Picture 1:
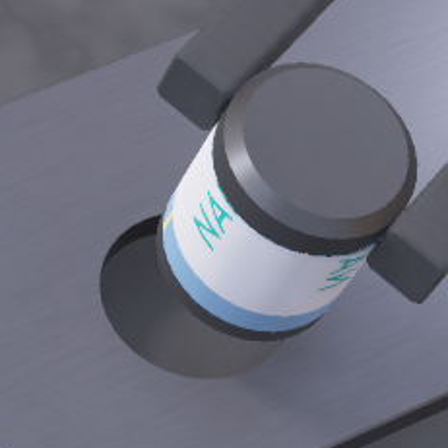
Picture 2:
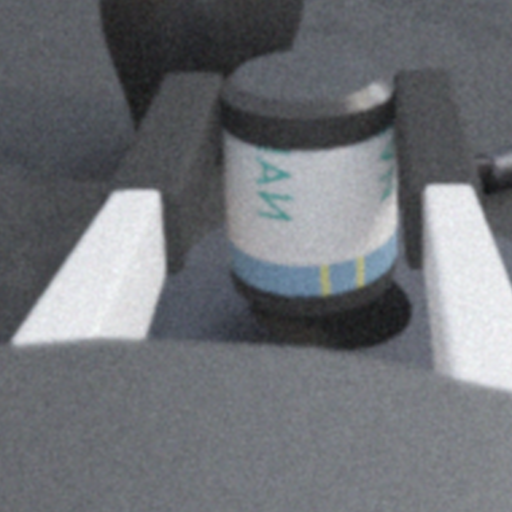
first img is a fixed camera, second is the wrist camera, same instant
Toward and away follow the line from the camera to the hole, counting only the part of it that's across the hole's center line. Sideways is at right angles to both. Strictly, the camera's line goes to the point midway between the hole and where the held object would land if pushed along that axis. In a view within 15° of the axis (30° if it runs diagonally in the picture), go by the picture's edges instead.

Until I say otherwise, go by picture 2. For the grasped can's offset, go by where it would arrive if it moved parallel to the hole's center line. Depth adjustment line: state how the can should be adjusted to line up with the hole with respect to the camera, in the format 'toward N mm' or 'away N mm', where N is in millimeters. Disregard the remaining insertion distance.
away 5.0 mm
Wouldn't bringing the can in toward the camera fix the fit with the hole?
No
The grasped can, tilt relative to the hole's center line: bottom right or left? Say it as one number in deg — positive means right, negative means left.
7
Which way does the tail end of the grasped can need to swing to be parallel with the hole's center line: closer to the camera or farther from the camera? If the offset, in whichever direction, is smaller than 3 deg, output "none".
none
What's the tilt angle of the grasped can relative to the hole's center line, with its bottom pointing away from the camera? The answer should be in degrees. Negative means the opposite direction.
0
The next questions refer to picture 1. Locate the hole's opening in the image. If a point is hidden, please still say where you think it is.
(195, 294)
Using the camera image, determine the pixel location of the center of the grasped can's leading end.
(242, 262)
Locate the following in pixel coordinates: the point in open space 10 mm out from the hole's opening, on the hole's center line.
(208, 258)
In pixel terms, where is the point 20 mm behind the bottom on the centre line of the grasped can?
(287, 197)
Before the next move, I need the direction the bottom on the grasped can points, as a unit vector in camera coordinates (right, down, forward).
[-0.14, 0.53, 0.84]
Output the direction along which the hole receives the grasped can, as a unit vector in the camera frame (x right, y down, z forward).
[-0.04, 0.60, 0.80]
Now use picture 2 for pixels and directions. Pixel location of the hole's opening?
(330, 301)
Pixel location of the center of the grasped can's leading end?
(313, 279)
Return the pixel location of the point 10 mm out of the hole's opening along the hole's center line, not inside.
(336, 249)
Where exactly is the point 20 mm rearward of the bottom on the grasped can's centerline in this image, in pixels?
(310, 168)
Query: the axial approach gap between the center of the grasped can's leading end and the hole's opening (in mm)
6.8
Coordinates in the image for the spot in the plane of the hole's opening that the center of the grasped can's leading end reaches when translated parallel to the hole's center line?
(309, 315)
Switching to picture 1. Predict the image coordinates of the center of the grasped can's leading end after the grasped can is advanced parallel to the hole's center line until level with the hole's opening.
(233, 286)
